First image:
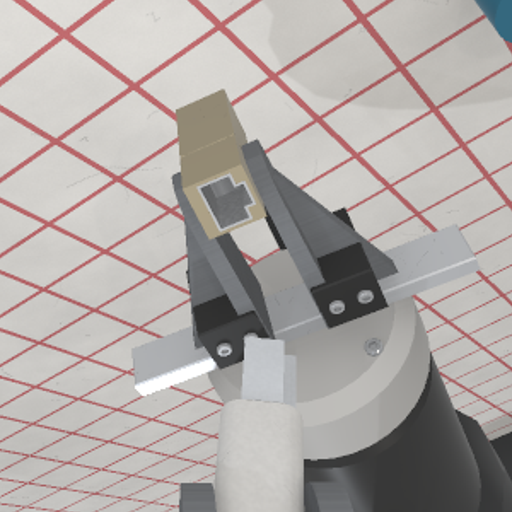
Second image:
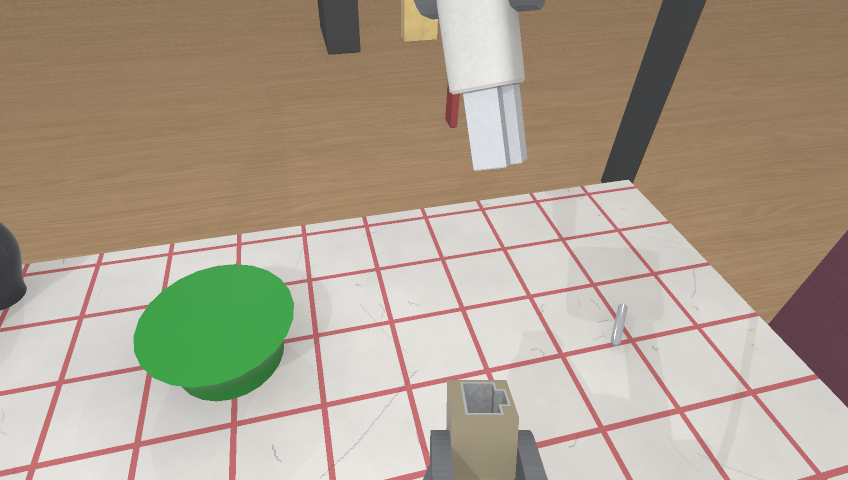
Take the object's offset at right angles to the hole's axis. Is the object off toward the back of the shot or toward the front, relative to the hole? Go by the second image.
Toward the front

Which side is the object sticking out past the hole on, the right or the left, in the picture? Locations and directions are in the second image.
right

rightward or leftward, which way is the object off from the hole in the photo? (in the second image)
rightward

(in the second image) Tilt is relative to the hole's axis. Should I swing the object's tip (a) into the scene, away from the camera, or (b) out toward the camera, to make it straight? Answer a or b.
b

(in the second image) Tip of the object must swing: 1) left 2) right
1

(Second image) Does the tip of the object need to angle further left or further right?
Further left

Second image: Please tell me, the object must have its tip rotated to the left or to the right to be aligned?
To the left.
